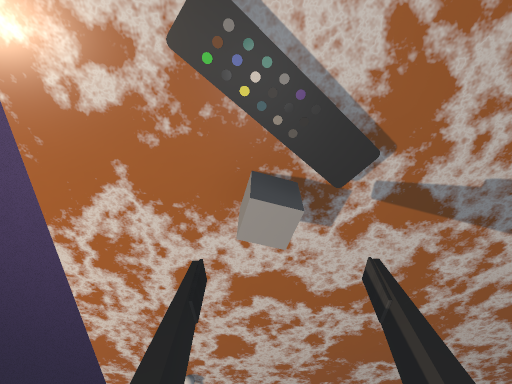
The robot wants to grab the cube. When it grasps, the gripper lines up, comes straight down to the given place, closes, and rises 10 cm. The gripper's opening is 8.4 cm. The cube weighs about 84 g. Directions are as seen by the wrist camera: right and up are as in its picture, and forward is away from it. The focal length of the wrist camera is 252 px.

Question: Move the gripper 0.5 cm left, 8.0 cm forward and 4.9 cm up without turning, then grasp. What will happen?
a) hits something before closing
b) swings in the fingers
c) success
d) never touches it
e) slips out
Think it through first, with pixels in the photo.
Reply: Open fingertips: (218, 183) and (317, 181)
Their height above the table: 2.3 cm
Way in: clear.
The fingers overlap it by 2.2 cm from their tips.
They meet a corner or a slope.
That's too steep for friction to hold.
Answer: e

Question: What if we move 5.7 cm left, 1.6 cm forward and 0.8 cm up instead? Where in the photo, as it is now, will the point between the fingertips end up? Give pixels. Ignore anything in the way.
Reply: (184, 247)

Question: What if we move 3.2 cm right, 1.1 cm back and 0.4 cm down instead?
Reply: (352, 282)

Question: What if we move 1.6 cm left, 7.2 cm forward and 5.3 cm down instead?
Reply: (254, 306)

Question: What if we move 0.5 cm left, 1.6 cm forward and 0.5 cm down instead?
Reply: (271, 268)
